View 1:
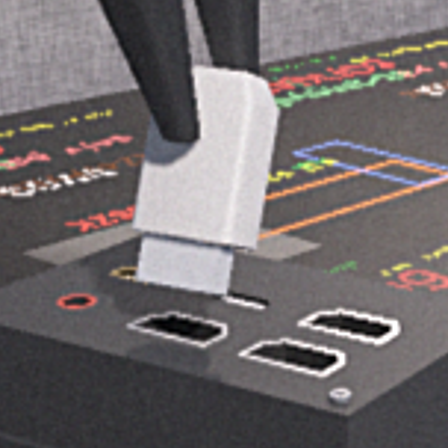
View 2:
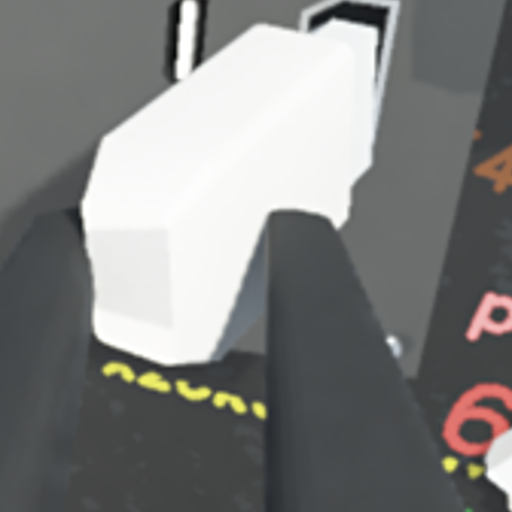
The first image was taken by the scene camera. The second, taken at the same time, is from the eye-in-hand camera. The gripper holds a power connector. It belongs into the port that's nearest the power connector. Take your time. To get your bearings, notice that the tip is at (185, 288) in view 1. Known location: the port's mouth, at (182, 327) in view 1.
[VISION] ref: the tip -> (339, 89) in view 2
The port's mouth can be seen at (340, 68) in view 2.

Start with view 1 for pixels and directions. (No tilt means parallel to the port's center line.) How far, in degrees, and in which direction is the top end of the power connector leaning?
12.4° to the right
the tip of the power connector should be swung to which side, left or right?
right
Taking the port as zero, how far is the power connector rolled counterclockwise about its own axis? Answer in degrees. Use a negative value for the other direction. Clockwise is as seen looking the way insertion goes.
6.8
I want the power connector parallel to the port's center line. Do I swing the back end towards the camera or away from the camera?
Towards
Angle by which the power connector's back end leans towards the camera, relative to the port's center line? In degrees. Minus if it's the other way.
-18.7
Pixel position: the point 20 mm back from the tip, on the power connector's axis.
(201, 196)
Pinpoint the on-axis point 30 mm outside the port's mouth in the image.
(175, 193)
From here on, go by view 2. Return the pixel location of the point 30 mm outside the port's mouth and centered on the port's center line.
(325, 186)
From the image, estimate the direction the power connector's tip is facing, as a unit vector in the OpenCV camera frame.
[0.47, -0.46, 0.75]
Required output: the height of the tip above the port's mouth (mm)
9.2
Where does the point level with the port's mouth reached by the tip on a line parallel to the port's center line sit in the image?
(343, 58)
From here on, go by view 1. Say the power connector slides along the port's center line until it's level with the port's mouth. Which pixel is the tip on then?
(188, 329)
